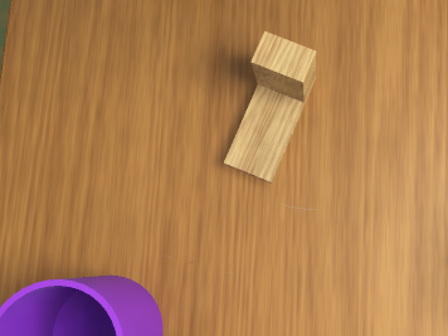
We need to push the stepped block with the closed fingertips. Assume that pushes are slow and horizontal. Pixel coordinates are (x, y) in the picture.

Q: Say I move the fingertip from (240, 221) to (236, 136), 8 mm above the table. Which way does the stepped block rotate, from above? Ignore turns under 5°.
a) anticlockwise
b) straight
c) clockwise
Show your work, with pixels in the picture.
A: In the picture, it goes mostly up.
The center of mass is at (279, 90). Projected to the push's height, it's at (280, 96).
The push's line passes left of the center of mass.
Pushing up, left of the center of mass, turns it clockwise.
Answer: c
